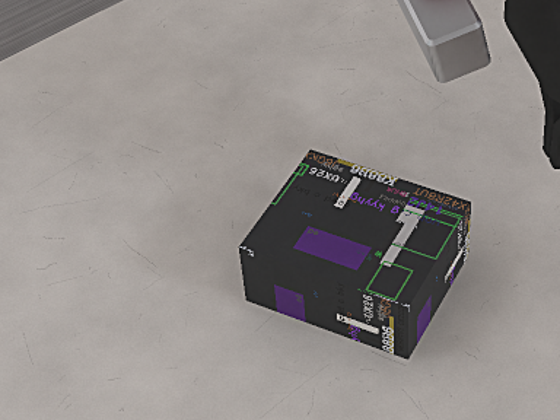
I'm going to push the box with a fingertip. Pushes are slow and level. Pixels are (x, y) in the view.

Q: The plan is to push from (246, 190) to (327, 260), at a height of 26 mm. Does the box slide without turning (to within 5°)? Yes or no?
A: No
